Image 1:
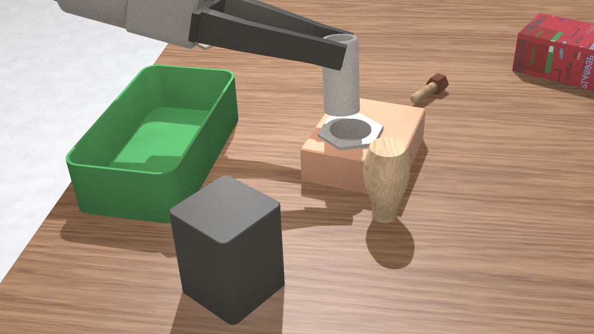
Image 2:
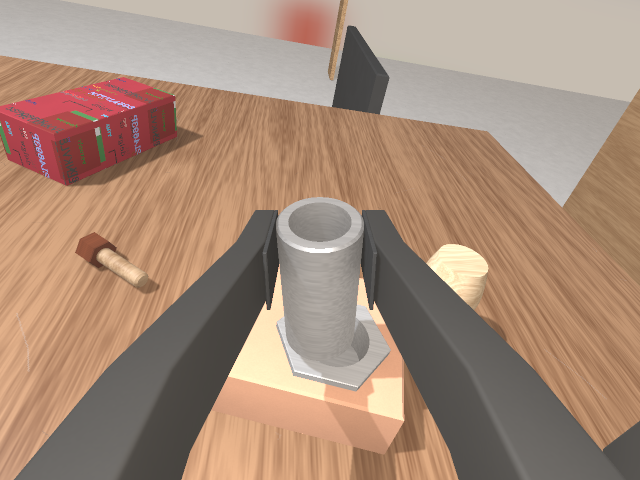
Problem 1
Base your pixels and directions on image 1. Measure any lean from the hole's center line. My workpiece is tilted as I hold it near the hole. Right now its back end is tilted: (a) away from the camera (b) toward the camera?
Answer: a
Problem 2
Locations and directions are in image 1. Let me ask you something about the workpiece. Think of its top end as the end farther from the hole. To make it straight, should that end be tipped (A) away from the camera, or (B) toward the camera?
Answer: B
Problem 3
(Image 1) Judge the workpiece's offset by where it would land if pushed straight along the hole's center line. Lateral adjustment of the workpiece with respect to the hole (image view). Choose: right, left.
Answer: Right
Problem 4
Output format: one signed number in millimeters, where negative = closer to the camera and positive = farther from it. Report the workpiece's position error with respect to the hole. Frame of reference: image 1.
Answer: 10.6
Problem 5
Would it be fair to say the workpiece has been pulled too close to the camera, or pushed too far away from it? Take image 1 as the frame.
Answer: pushed
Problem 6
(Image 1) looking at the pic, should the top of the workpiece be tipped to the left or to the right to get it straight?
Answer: right
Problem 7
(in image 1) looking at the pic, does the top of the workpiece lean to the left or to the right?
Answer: left
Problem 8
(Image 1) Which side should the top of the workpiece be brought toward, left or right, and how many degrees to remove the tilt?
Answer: Right, 2°
